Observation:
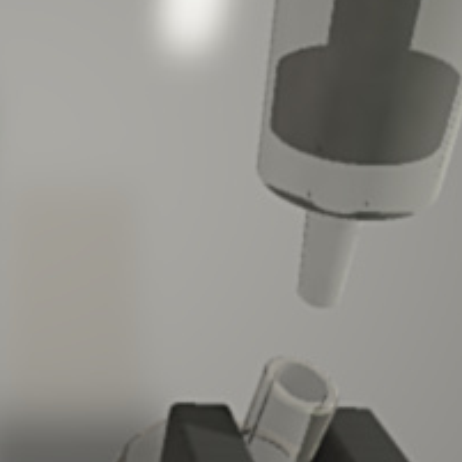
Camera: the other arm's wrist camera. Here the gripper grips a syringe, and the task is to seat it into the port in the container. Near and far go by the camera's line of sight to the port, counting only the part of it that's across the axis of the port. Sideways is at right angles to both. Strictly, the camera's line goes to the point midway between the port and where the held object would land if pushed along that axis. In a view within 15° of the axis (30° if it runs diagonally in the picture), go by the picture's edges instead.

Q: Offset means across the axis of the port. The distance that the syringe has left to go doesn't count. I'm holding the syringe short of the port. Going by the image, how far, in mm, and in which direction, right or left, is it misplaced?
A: 1.8 mm, left
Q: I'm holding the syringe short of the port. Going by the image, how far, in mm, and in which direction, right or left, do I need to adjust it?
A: 1.8 mm, right
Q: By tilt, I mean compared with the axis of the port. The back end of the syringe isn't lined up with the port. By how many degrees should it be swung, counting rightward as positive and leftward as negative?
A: +7°
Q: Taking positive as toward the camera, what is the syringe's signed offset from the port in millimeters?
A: -3.1 mm
